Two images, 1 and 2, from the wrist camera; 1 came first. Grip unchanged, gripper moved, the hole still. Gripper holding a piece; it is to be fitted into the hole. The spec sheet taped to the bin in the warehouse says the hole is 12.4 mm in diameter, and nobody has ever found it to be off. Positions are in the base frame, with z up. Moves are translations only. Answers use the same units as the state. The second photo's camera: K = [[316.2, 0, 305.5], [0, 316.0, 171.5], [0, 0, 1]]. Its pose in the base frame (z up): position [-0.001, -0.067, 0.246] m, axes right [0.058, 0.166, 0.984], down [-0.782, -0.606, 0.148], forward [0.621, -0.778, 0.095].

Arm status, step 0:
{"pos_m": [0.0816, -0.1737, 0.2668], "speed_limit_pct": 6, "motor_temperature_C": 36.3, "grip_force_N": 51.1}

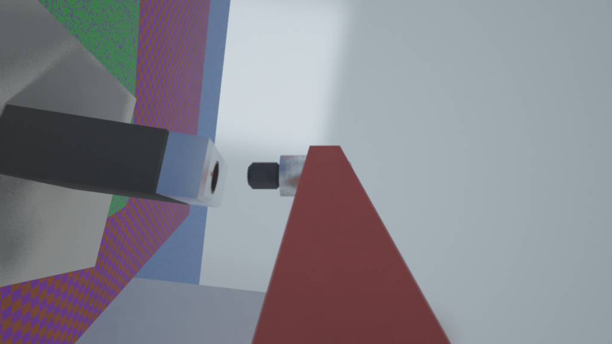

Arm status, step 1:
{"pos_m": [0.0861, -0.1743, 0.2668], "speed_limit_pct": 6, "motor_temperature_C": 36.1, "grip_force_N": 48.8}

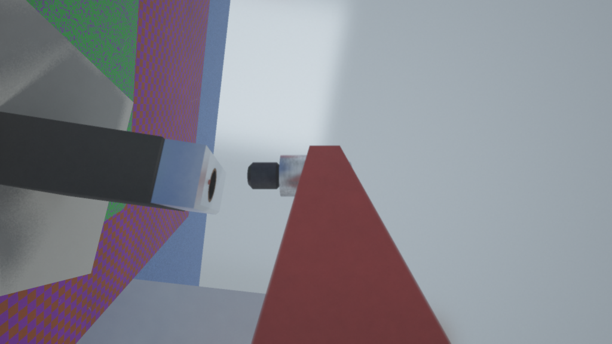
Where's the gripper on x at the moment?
0.0861 m
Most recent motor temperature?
36.1 C
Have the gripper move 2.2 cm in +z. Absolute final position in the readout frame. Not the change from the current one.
[0.0861, -0.1743, 0.2888]
